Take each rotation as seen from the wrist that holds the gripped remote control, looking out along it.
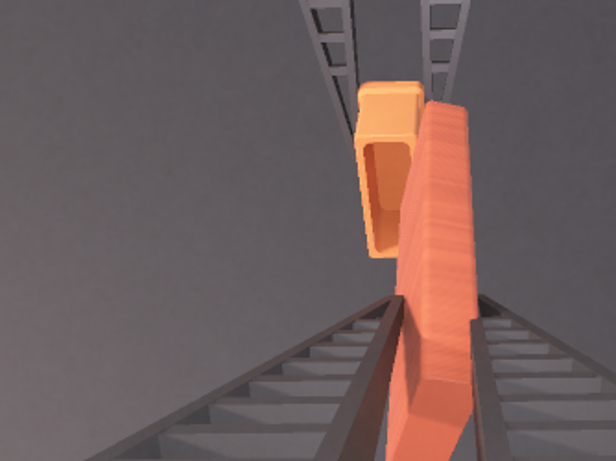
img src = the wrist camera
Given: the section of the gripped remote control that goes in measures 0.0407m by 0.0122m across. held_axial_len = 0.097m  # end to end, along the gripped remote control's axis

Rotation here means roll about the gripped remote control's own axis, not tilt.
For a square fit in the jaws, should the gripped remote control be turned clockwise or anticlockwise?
Anticlockwise

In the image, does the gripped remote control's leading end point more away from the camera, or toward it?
Away
